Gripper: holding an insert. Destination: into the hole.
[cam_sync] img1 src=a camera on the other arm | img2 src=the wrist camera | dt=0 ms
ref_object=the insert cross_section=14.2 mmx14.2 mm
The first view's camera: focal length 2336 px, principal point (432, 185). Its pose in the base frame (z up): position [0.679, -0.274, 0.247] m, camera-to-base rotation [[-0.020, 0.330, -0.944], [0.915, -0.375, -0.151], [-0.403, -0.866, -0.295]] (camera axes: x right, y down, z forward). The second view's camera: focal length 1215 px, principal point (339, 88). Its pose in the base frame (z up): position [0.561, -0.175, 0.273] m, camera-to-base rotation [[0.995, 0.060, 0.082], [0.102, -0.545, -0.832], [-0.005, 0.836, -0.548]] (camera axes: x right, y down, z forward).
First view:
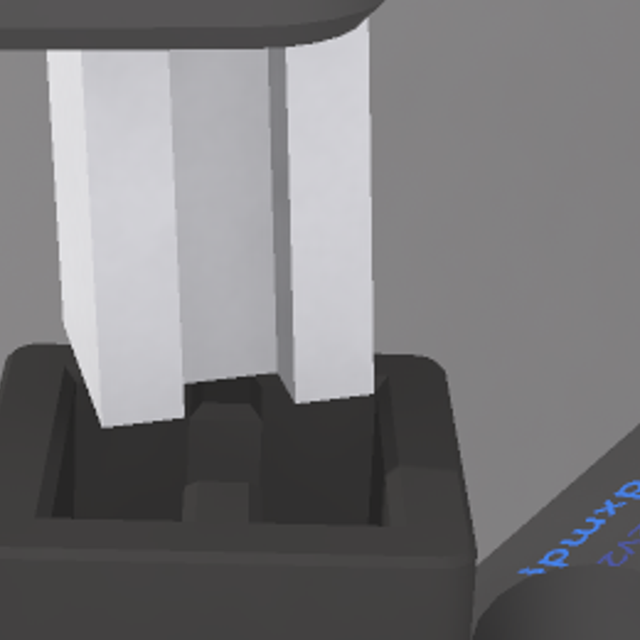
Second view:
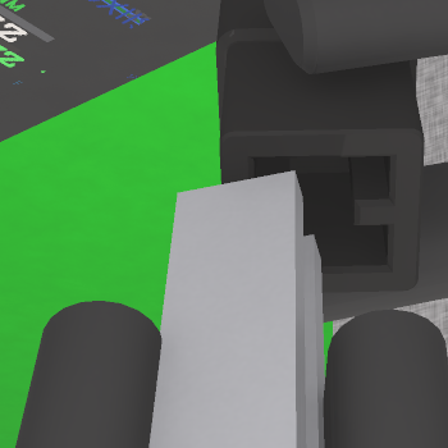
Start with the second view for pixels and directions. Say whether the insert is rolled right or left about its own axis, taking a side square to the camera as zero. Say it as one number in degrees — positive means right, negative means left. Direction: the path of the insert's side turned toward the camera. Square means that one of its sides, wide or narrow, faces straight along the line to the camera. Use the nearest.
-16.2

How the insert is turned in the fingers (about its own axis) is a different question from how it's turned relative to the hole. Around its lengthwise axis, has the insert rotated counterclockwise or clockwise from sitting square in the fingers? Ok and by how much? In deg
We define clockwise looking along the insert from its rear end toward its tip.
Counterclockwise, 16.2°

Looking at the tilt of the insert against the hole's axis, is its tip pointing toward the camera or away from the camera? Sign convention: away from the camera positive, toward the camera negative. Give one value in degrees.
-3.9

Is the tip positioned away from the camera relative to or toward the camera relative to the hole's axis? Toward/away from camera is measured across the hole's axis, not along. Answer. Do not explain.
Away

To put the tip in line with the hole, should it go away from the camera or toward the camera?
Toward

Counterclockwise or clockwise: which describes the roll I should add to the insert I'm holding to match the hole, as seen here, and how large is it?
Clockwise, 12.4°.

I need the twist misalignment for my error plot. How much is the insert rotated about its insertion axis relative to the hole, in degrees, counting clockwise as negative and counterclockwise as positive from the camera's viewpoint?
12.4°
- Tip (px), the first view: (213, 357)
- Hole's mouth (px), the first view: (224, 441)
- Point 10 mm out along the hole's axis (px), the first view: (231, 257)
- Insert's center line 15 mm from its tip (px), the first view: (202, 92)
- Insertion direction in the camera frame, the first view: [-0.06, 0.94, 0.33]
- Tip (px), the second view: (250, 227)
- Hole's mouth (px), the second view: (322, 216)
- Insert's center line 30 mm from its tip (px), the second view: (242, 420)
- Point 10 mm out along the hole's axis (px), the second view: (325, 267)
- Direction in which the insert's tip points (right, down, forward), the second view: [-0.03, -0.55, 0.83]
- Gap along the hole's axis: 1 mm
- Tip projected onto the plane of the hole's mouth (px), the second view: (251, 223)
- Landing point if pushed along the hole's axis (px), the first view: (212, 370)

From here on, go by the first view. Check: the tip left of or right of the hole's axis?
Left
